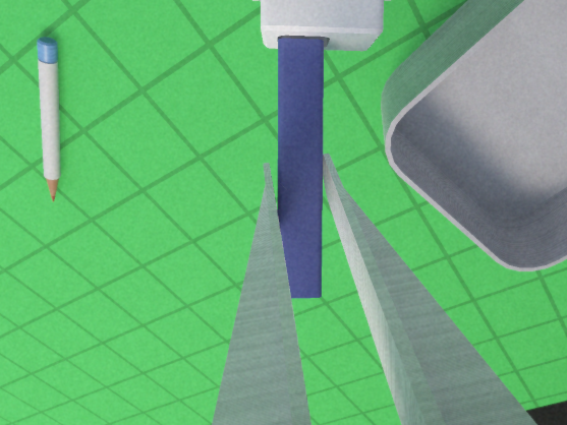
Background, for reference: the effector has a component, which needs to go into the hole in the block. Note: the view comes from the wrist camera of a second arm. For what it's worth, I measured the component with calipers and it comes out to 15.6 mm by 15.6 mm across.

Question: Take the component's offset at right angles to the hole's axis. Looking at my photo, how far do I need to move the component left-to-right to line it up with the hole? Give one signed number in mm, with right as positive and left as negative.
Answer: +0.9 mm

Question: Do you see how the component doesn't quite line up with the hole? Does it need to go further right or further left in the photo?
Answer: It needs to go further right.

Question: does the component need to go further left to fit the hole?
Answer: no

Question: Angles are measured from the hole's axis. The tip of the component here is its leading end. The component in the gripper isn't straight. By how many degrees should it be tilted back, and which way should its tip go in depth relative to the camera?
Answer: 4°, tip toward the camera

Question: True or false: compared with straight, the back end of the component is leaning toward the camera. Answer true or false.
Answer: true
